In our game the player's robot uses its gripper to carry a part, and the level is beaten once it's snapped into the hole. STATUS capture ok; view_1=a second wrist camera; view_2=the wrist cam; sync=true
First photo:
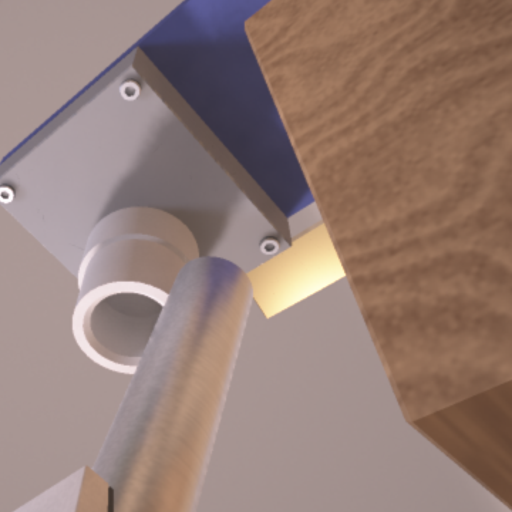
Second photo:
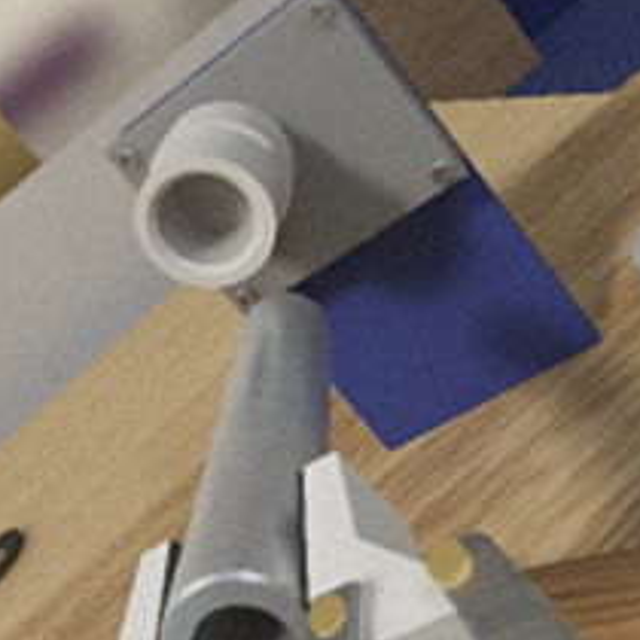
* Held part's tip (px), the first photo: (213, 289)
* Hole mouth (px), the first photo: (130, 329)
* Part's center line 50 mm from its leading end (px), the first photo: (169, 415)
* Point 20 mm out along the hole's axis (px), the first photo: (123, 374)
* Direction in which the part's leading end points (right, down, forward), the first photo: [0.35, -0.50, 0.79]
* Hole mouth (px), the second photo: (203, 223)
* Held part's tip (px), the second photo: (287, 332)
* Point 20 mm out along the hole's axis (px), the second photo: (189, 259)
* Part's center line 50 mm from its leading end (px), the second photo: (274, 426)
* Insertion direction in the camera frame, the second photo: [0.16, -0.36, 0.92]
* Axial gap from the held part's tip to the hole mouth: 8.5 mm
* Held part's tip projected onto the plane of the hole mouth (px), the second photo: (289, 315)
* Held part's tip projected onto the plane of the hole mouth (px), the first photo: (213, 272)
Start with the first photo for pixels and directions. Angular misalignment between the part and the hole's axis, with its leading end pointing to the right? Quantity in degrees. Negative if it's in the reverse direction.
11
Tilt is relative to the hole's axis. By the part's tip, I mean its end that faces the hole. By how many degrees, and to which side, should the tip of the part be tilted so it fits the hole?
11° to the left
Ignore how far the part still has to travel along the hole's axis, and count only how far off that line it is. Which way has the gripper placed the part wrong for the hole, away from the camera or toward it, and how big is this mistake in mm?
Toward the camera, 23.9 mm.
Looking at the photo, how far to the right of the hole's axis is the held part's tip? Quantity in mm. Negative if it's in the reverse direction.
22.8
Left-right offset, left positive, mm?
-22.8 mm
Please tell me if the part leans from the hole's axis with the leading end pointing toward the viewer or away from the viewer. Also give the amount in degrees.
Away, 1 degree
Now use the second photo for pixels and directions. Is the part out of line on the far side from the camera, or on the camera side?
On the far side from the camera, 19.0 mm.
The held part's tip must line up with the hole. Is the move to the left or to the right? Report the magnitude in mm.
Left, 27.1 mm
